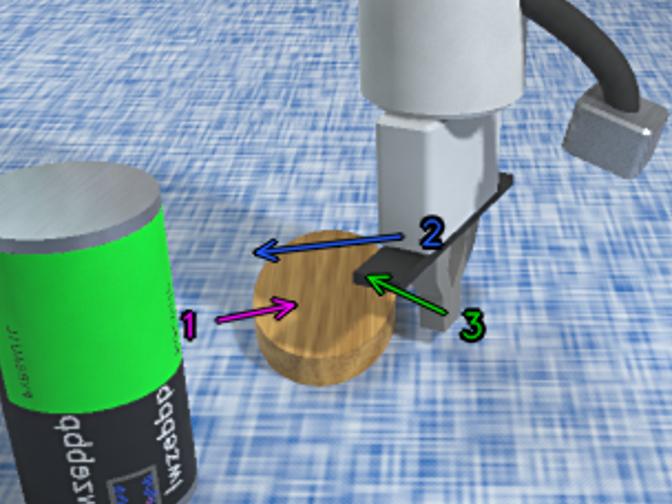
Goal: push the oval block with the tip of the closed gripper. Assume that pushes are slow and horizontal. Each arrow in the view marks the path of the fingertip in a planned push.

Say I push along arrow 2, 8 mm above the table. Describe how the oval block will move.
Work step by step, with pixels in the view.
The push goes from [400, 236] to [257, 252].
In the view, it goes mostly left.
The center of mass is at [325, 300].
The push's line passes above the center of mass.
Pushing left, above the center of mass, turns it counterclockwise.
Answer: It slides, and turns counterclockwise by about 35° (seen from above).
